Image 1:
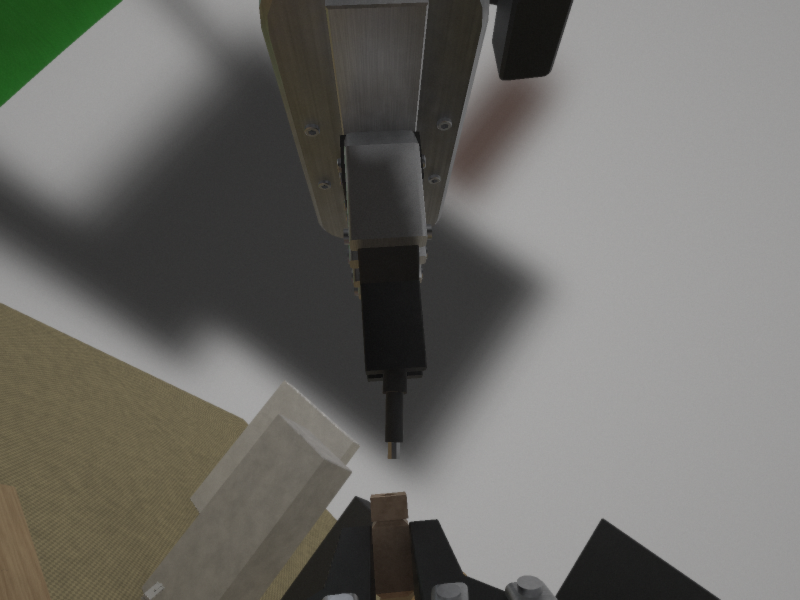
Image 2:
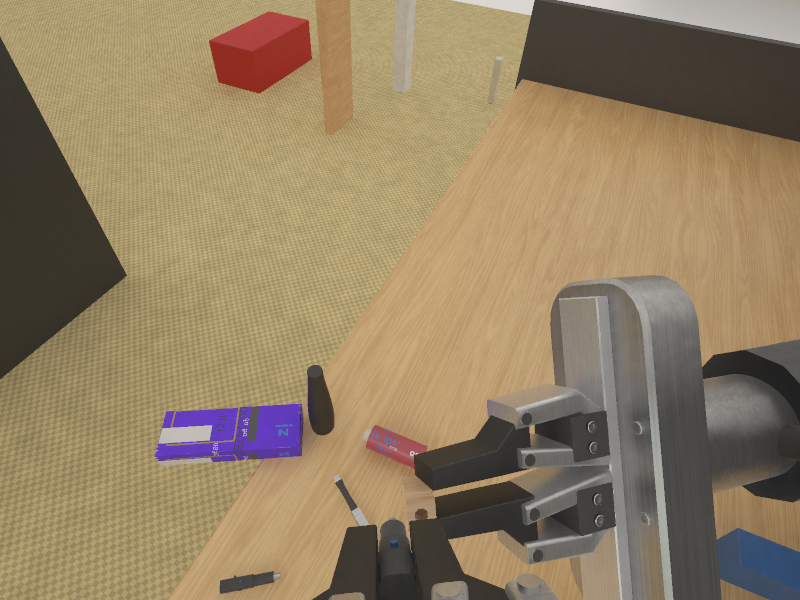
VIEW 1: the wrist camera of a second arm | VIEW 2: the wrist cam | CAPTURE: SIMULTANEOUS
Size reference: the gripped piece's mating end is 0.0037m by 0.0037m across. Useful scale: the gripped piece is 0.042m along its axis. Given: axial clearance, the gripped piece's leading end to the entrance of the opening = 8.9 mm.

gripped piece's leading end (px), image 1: (393, 459)
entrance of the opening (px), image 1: (388, 494)
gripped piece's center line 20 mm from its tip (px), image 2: (394, 550)

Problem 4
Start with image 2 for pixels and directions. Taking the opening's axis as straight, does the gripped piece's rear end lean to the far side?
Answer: no

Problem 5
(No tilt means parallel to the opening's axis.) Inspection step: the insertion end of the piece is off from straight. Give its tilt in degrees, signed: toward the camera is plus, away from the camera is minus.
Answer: -5.2°
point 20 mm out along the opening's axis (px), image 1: (383, 419)
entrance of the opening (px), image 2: (421, 515)
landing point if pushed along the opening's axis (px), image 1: (396, 490)
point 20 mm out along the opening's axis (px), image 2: (428, 545)
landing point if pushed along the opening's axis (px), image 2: (391, 511)
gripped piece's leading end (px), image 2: (392, 523)
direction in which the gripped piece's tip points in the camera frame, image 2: [-0.05, 0.10, 0.99]
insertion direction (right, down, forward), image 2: [-0.05, 0.01, 1.00]

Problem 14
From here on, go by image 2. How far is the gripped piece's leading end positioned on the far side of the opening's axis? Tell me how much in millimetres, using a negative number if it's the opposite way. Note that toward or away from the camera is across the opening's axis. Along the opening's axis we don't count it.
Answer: -3.0

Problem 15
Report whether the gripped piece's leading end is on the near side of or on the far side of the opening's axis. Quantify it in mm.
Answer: 3.0 mm to the near side

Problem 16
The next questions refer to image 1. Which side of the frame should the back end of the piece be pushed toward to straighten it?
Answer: Left

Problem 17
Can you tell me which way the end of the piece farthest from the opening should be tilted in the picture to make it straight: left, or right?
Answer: Left
